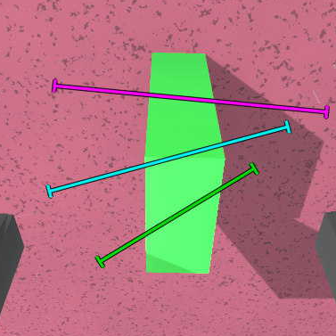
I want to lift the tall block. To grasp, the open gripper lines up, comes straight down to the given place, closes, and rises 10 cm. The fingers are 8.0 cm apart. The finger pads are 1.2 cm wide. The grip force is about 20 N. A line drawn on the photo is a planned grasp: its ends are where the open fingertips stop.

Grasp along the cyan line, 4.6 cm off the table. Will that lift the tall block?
Yes.
